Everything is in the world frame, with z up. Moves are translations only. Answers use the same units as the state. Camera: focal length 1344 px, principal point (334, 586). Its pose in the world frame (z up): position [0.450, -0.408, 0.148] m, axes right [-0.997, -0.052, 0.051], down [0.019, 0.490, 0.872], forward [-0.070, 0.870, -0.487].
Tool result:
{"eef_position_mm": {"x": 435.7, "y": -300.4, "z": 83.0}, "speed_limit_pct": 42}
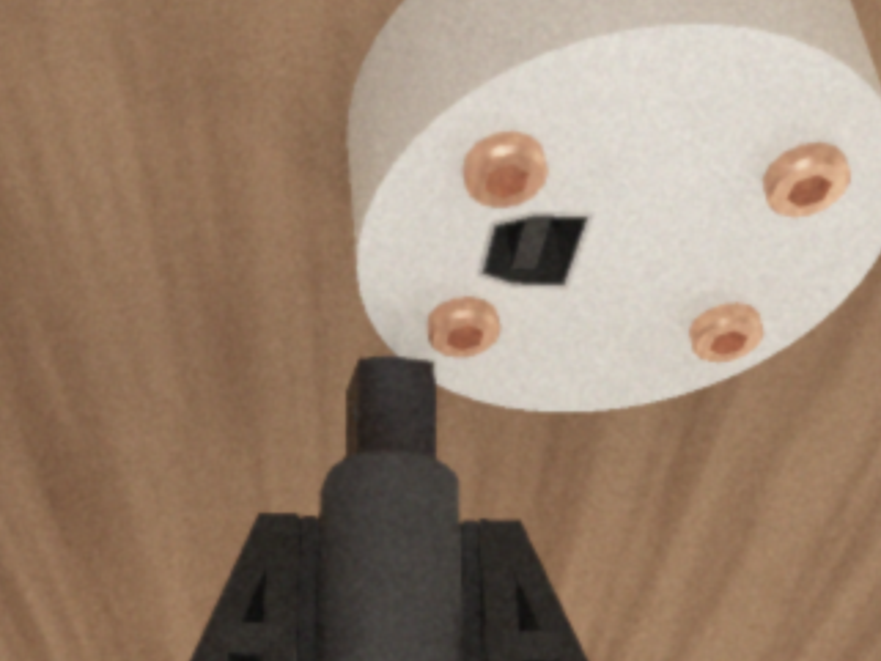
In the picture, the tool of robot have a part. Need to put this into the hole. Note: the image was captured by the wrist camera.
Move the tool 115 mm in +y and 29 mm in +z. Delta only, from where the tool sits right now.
{"x": 0.0, "y": 115.0, "z": 29.0}
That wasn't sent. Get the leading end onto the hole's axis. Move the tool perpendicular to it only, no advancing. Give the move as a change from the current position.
{"x": -11.8, "y": -15.1, "z": 0.0}
